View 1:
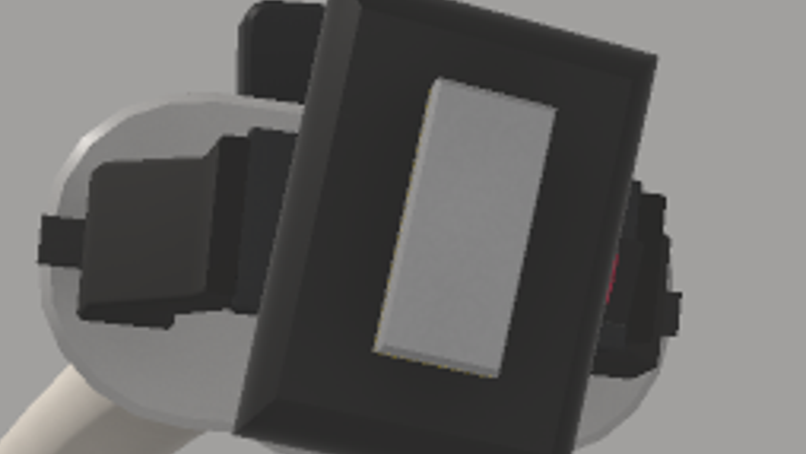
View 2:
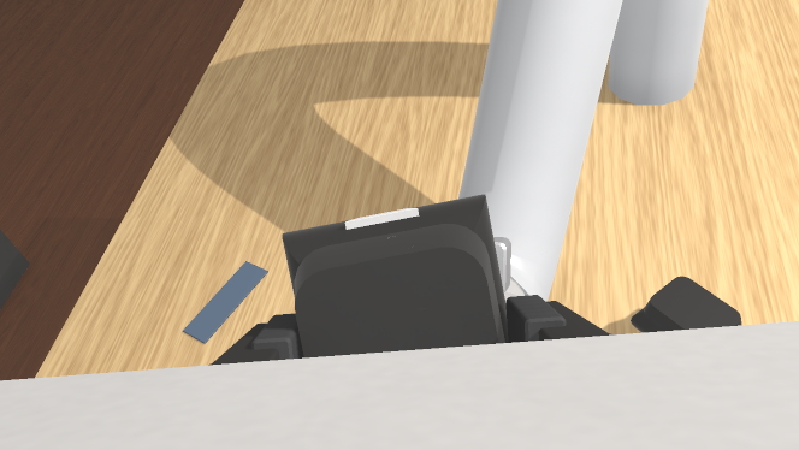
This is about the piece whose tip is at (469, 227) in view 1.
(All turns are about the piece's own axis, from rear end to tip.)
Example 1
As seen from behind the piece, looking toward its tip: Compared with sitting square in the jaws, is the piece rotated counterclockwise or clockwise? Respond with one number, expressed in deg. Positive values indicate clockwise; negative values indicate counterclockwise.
-6

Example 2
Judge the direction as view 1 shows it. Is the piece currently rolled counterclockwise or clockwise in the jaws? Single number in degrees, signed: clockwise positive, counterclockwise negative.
6

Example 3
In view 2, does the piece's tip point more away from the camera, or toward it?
away

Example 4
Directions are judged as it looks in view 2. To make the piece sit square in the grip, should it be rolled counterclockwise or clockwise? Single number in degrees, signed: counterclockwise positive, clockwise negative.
-6
